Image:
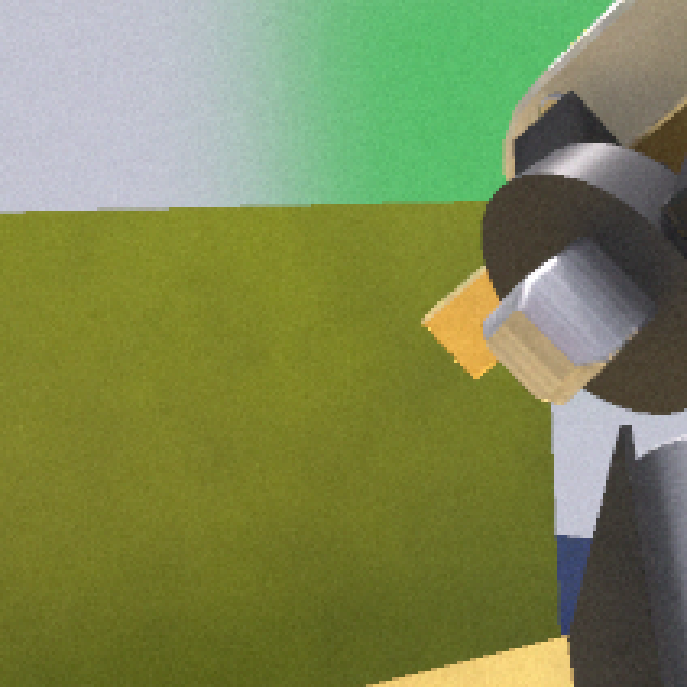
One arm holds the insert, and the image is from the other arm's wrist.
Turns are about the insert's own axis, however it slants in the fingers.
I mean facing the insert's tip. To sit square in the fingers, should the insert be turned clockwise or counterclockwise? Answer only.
Clockwise
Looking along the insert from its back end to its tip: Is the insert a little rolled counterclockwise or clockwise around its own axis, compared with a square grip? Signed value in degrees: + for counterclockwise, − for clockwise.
-6.3
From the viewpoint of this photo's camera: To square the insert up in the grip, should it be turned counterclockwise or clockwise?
Clockwise
